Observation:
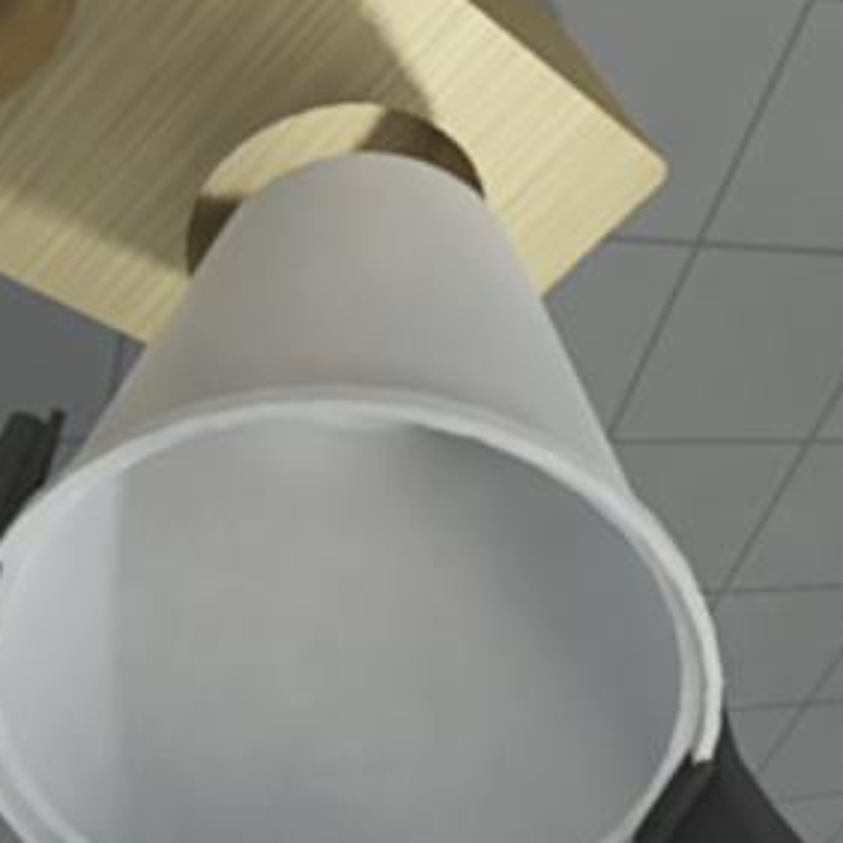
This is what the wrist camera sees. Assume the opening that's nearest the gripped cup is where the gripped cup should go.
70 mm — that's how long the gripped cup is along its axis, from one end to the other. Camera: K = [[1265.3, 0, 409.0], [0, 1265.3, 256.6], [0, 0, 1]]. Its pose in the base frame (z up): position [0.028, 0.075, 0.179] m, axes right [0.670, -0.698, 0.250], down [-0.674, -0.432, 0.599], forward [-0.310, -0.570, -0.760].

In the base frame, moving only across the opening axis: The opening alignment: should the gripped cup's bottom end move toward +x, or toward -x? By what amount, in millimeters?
-x, 2 mm
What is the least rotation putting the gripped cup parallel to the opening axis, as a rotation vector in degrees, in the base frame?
[19, 1, 0]
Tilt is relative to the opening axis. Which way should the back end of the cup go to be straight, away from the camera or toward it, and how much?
Away from the camera, 15 degrees.
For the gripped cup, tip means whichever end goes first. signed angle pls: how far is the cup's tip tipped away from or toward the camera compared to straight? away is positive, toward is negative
+15°
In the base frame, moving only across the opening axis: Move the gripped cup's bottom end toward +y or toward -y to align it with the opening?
-y
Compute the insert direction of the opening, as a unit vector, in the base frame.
[0.00, 0.00, -1.00]
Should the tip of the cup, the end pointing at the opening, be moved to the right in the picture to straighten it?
No
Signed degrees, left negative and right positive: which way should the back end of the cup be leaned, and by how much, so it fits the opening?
+11°
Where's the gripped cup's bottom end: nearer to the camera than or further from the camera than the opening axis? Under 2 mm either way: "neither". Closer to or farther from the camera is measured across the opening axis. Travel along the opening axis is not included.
nearer
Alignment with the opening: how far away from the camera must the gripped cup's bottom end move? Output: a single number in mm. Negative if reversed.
3
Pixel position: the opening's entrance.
(340, 238)
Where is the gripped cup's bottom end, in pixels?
(366, 299)
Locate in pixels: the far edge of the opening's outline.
(377, 343)
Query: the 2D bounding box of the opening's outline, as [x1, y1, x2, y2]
[185, 105, 486, 354]
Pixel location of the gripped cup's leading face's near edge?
(324, 157)
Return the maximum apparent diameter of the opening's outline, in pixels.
308 px
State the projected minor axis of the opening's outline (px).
240 px
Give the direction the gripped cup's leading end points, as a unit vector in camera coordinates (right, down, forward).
[0.00, -0.44, 0.90]
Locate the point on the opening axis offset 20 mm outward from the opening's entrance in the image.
(373, 331)
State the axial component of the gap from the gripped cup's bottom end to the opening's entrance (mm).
17 mm
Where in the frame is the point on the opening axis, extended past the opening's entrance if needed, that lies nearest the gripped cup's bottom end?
(367, 315)
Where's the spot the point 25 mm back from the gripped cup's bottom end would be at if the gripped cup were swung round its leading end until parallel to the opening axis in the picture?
(416, 438)
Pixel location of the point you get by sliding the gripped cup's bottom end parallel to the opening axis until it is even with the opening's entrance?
(338, 223)
